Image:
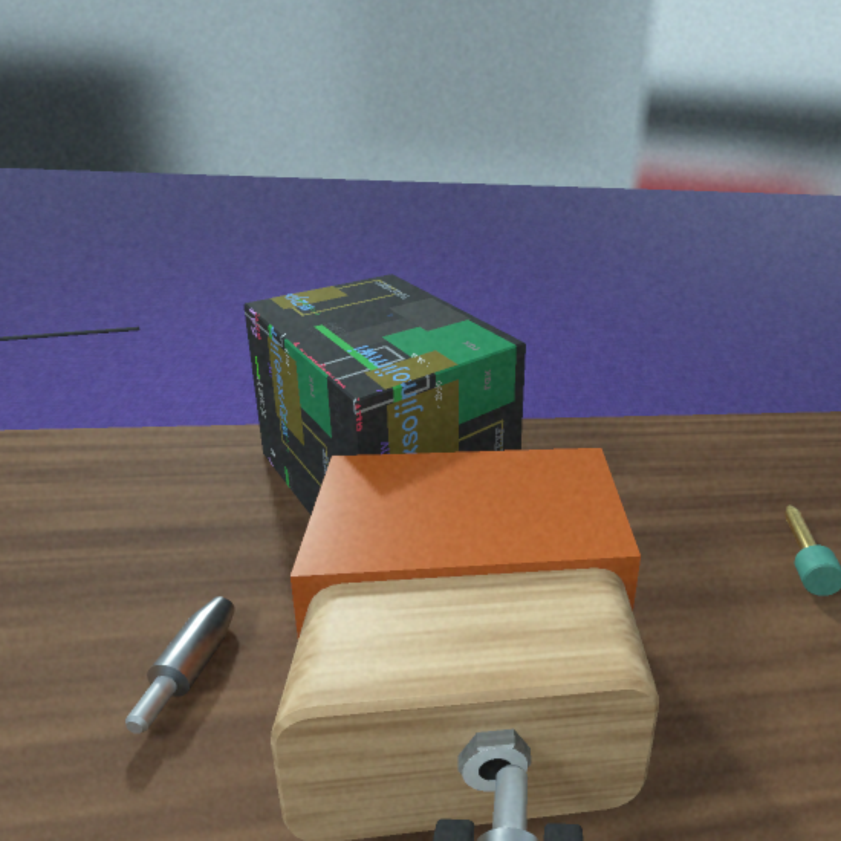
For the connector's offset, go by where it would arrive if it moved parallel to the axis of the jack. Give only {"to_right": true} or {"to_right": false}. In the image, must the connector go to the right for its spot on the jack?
{"to_right": false}
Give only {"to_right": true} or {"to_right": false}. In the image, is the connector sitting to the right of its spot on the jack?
{"to_right": true}
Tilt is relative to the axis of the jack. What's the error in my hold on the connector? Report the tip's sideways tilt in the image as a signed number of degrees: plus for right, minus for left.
8°
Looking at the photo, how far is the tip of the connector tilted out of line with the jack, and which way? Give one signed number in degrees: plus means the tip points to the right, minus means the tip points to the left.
8°
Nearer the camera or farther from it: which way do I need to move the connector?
Farther from it.
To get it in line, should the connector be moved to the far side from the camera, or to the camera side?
To the far side from the camera, 1.0 mm.
